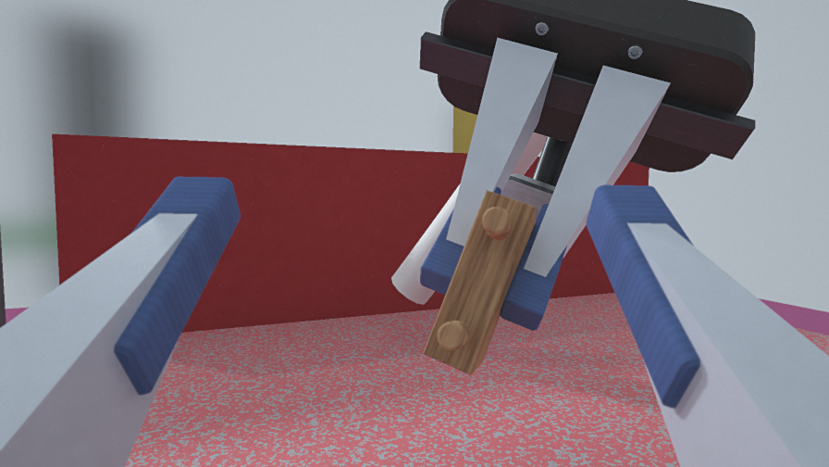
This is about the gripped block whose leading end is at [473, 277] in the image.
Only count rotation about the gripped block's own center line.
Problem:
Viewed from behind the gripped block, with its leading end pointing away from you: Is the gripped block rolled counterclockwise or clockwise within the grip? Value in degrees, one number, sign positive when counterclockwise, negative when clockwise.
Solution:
0
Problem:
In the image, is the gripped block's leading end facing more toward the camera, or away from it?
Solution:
Toward
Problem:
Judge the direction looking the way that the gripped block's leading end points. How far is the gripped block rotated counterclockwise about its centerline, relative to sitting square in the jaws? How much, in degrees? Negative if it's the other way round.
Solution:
0
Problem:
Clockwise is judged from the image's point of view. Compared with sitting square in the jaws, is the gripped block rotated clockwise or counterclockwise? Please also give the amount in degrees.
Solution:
0 degrees
